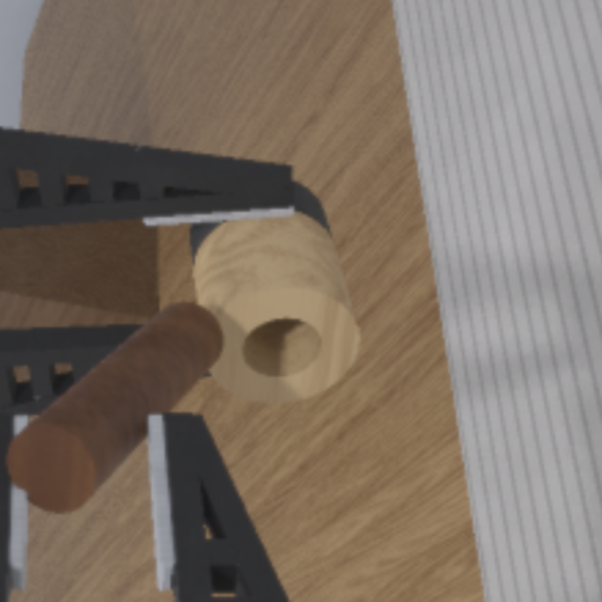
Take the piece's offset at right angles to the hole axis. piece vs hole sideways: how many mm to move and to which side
12.4 mm, right
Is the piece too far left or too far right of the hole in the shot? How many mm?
Left, 12.4 mm
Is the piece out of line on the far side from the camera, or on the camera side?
On the camera side, 7.9 mm.
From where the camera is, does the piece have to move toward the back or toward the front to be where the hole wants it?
back
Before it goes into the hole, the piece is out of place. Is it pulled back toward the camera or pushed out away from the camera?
Pulled back
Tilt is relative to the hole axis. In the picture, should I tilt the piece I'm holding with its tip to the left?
Yes
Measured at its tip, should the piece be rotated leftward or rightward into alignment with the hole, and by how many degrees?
Leftward, 19°
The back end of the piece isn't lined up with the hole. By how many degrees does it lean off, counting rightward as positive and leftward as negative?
-19°
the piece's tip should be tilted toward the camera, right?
yes
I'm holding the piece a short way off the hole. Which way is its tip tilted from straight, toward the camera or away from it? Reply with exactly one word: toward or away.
away
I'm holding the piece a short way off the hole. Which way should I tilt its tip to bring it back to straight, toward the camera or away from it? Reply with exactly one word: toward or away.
toward
